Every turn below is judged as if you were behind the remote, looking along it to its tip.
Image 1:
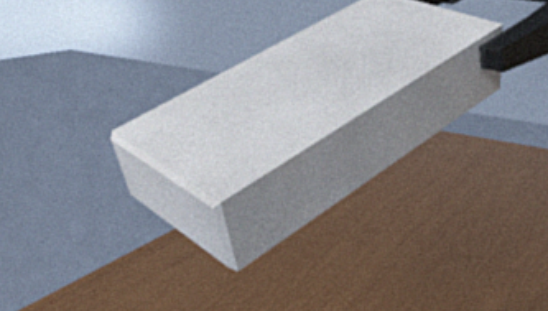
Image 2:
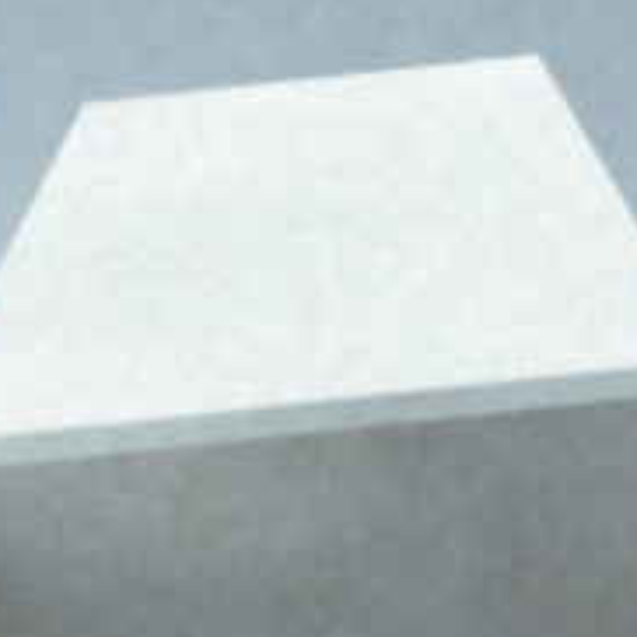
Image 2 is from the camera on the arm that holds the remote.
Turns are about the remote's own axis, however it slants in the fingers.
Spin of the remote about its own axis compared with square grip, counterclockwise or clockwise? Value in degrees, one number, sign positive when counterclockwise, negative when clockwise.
6
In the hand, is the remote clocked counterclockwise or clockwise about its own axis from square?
Counterclockwise
